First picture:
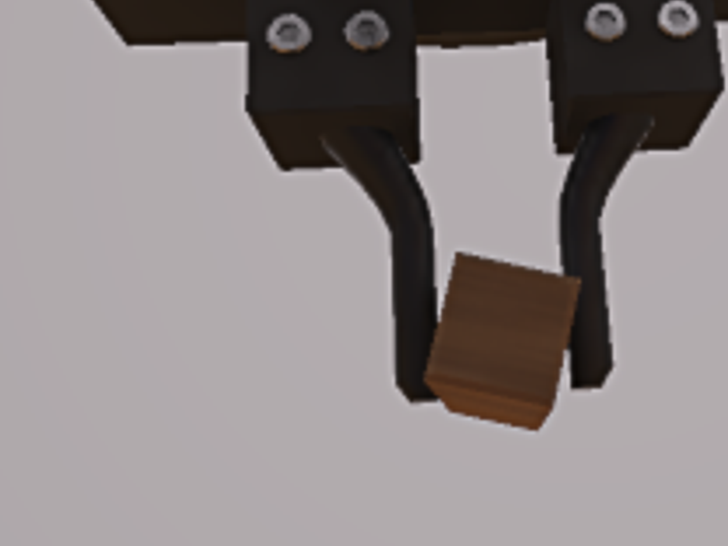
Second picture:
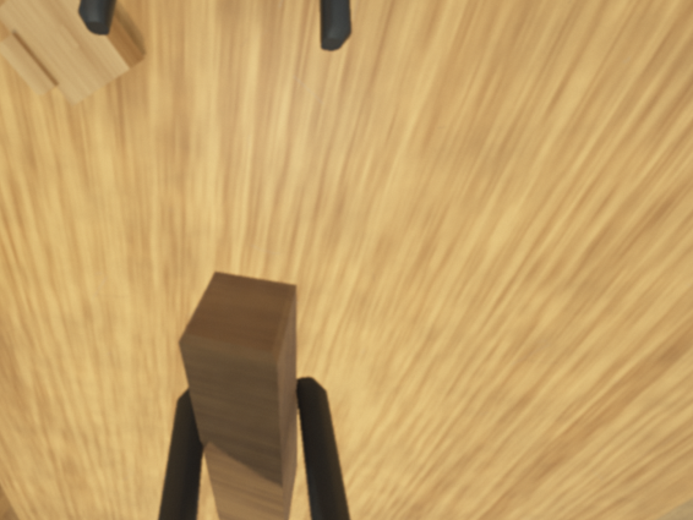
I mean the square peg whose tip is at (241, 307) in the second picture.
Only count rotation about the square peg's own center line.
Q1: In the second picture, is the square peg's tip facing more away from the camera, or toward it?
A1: toward
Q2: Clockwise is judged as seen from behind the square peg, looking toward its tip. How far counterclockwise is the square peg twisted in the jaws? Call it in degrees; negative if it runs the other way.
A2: 17
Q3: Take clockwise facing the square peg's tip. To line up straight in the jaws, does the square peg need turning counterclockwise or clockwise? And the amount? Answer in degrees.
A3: counterclockwise, 17°
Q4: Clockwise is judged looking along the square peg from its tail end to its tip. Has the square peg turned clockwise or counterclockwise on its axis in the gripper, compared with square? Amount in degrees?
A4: counterclockwise, 17°
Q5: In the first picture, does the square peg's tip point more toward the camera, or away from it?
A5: toward
